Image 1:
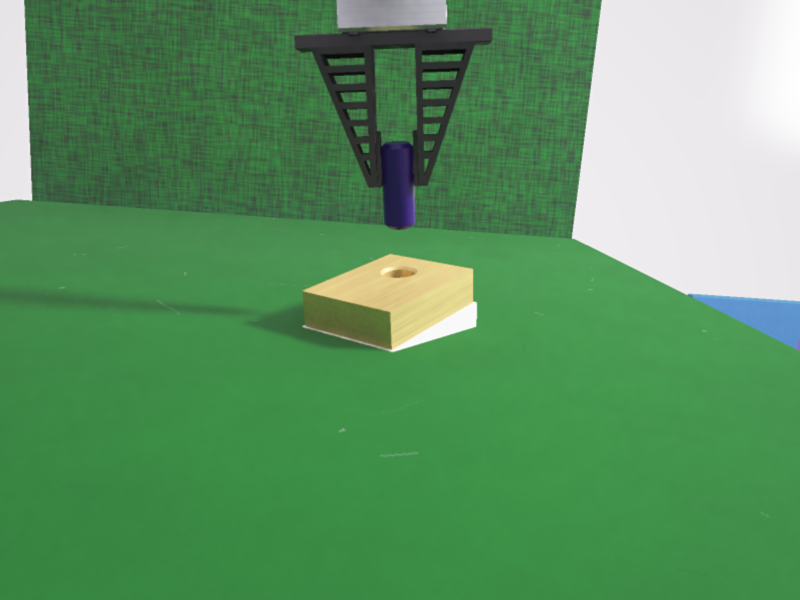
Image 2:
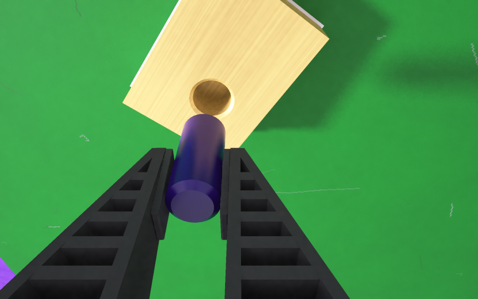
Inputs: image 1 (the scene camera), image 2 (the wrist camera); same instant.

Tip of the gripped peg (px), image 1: (399, 226)
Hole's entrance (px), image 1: (399, 271)
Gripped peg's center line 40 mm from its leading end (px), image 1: (396, 143)
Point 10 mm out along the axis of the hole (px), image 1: (398, 252)
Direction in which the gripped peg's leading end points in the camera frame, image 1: [0.04, 0.93, 0.36]
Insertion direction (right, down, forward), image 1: [0.04, 0.93, 0.36]
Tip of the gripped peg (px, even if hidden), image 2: (204, 130)
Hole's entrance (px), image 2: (211, 99)
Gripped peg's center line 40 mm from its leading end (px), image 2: (192, 206)
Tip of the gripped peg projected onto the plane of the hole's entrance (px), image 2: (209, 102)
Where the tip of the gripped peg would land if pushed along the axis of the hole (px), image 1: (401, 271)
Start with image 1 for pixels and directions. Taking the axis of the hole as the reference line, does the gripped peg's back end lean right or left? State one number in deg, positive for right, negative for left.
0
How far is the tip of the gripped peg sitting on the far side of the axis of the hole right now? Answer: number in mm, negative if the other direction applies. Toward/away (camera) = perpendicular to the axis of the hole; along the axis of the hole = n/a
1
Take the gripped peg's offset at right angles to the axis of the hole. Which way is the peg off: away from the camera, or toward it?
away
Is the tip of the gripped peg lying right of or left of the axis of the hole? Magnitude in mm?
Right, 1 mm
